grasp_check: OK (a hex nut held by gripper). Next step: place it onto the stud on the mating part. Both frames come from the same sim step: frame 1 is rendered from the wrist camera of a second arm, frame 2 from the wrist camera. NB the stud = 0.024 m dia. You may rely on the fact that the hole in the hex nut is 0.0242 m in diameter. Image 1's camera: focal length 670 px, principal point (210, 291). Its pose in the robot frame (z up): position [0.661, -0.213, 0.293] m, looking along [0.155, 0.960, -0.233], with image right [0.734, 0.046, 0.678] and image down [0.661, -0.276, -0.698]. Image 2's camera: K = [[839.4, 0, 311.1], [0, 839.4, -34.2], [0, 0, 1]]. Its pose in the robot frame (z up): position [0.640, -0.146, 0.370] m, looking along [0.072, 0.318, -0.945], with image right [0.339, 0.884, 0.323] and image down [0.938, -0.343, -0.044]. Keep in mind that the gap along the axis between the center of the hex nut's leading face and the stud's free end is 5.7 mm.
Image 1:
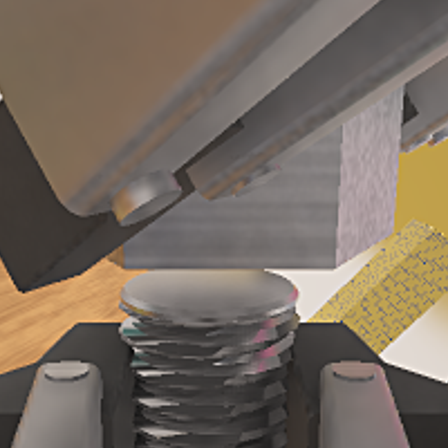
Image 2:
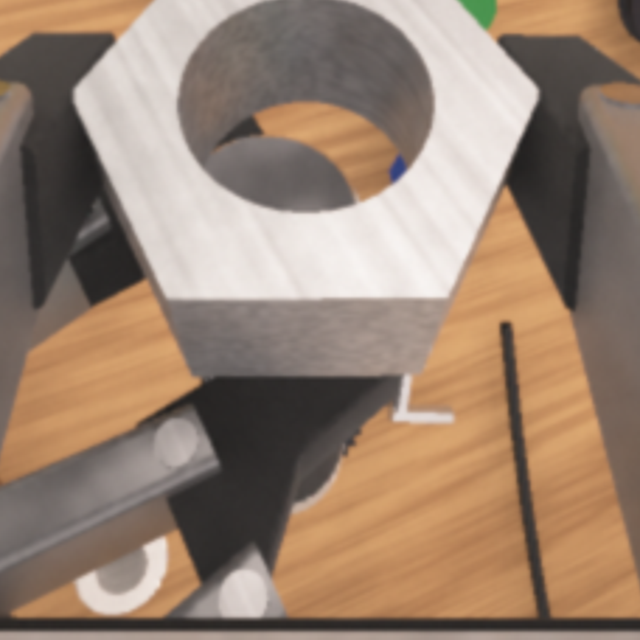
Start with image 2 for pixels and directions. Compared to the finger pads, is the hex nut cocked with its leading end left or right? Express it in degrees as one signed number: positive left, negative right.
0

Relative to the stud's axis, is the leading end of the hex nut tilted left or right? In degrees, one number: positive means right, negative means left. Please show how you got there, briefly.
Leading end at (305, 193)
20 mm back along its center line: (306, 95)
If it were straight, that would be at (306, 95)
The difference has a component of 0.0 px right
At about 10.55 px/mm, that's 0.0 / 10.55 = 0.0 mm
Its tail end leans asin(0.0 / 20) = 0° that way
Answer: 0
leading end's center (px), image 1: (225, 235)
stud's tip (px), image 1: (209, 284)
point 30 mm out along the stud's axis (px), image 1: (209, 37)
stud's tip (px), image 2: (265, 218)
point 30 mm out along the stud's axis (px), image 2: (254, 71)
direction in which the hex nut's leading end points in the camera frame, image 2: [-0.01, 0.67, 0.74]
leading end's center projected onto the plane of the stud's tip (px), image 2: (305, 216)
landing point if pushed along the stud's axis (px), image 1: (225, 276)
